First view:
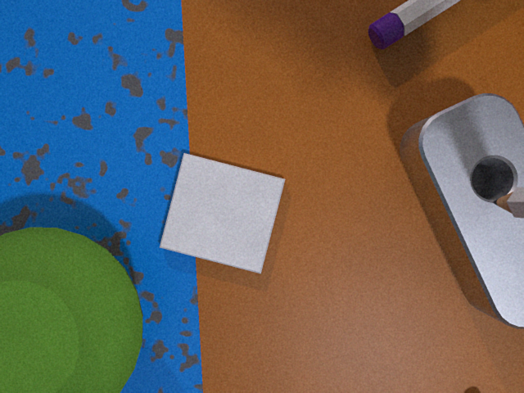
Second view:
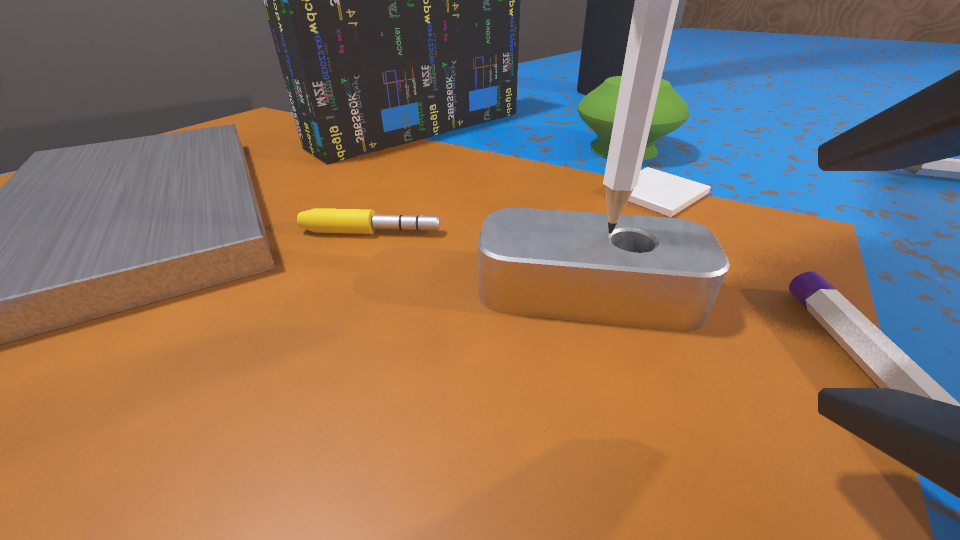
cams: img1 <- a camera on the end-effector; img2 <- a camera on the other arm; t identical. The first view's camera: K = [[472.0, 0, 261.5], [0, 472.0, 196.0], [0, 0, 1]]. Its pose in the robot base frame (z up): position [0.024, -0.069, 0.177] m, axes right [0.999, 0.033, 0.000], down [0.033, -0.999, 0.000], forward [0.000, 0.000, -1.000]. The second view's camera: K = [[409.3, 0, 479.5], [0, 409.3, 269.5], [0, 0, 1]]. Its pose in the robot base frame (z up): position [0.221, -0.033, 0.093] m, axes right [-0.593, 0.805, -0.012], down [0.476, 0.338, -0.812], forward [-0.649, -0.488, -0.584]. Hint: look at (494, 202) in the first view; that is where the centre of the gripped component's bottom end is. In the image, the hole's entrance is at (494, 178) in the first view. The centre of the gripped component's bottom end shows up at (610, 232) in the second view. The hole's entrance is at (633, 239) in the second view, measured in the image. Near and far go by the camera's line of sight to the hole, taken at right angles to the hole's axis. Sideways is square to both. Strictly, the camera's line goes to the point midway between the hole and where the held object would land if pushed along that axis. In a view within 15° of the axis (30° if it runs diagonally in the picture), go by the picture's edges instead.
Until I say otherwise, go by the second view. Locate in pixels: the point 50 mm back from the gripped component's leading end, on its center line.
(643, 67)
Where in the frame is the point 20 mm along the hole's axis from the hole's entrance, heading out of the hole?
(647, 181)
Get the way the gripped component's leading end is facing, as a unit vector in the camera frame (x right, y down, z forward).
[0.01, 0.81, 0.58]
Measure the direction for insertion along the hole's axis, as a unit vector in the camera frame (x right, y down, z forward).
[0.01, 0.81, 0.58]
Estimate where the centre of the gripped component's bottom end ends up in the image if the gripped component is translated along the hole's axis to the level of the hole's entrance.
(610, 233)
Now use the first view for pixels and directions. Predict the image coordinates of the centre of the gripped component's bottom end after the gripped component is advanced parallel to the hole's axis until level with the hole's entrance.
(494, 202)
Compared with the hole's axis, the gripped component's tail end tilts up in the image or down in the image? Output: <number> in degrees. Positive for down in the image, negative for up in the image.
0.0
